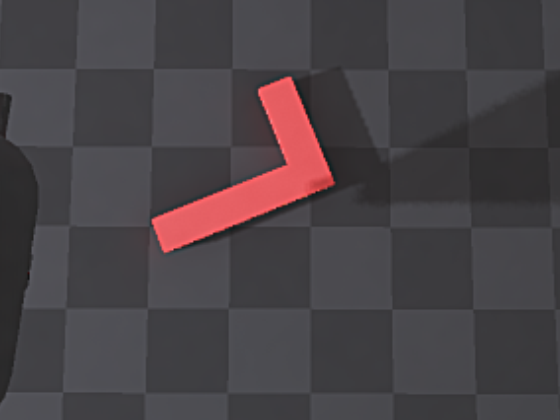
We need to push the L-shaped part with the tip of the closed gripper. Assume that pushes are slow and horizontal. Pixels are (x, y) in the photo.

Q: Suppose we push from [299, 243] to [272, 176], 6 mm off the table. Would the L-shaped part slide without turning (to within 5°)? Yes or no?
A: No
